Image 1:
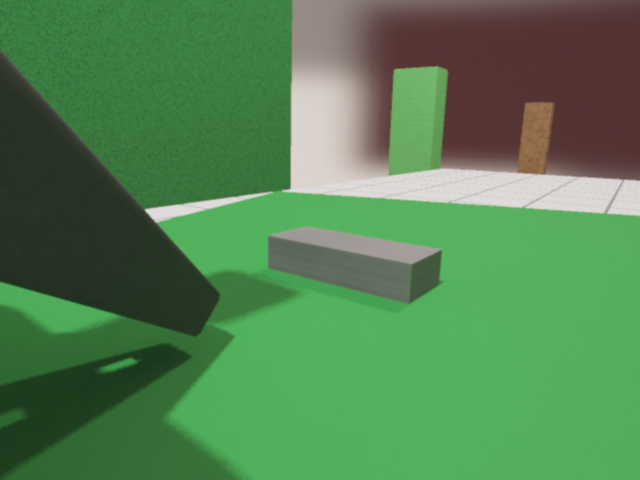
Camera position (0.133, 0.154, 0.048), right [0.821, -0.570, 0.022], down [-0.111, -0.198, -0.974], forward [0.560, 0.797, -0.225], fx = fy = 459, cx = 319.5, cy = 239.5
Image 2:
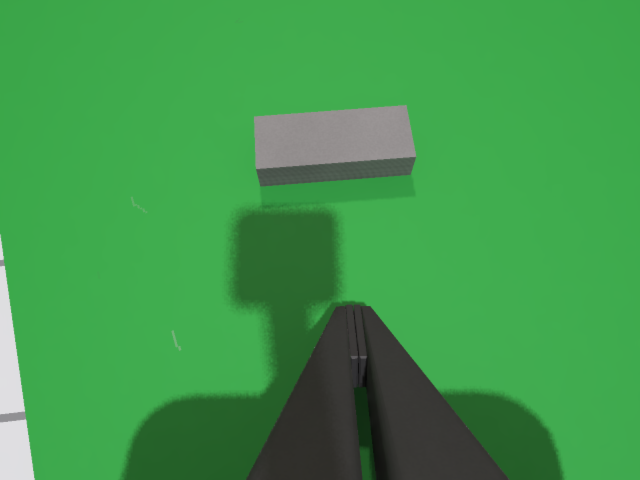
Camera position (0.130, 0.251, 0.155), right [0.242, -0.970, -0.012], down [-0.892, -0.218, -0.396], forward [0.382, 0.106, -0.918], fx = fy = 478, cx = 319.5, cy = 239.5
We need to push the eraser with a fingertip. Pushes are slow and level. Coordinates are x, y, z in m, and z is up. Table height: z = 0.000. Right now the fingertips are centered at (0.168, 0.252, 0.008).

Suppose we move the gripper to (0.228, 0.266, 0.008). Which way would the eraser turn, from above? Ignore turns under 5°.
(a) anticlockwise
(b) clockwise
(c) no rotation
a

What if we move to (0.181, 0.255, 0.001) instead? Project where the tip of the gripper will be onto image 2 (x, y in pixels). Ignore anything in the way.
(349, 284)

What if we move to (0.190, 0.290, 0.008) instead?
(258, 230)

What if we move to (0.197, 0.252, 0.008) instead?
(371, 235)
